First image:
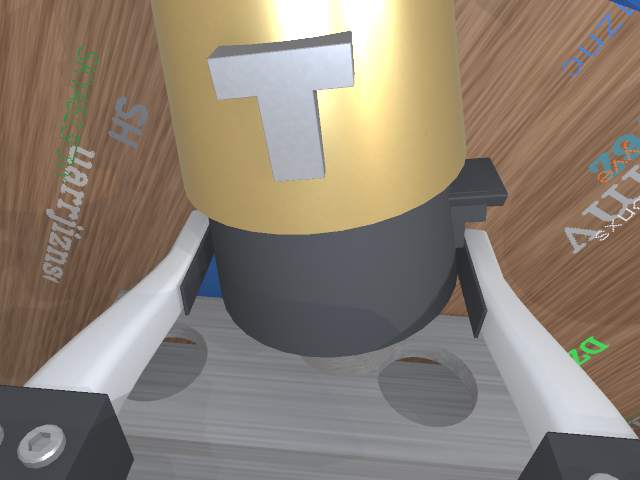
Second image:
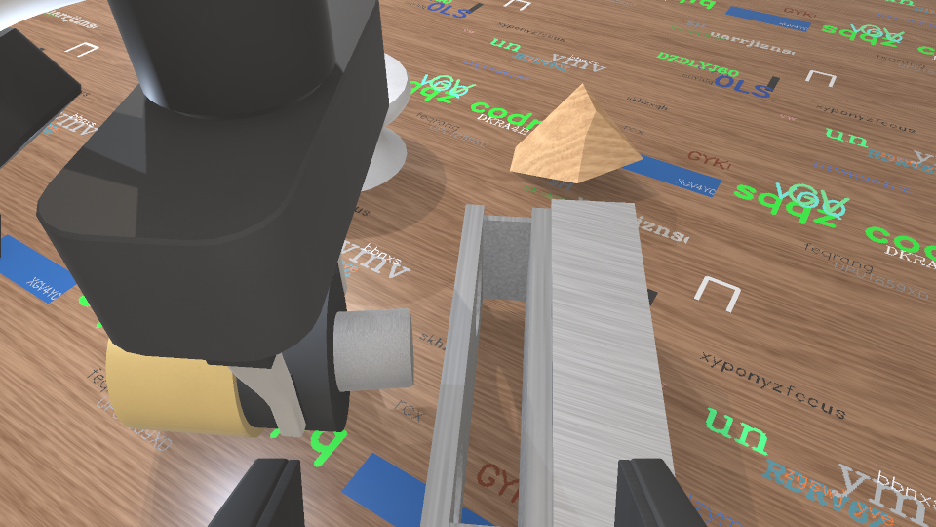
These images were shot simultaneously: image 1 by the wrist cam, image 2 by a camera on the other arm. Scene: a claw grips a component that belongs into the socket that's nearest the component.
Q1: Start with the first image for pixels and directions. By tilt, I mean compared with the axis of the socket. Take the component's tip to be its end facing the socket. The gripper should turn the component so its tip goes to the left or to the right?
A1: So the tip goes to the left.
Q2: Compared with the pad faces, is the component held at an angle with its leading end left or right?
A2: Right
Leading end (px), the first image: (346,335)
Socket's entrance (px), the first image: (427,381)
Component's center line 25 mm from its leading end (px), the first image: (337,268)
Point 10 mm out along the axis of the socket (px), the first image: (433,359)
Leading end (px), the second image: (411,347)
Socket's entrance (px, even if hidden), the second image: (460,297)
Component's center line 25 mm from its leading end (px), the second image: (344,351)
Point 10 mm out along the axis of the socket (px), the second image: (435,296)
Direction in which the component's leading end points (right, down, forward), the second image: [1.00, -0.05, 0.05]
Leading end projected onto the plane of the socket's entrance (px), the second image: (453,350)
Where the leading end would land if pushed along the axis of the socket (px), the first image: (342,370)
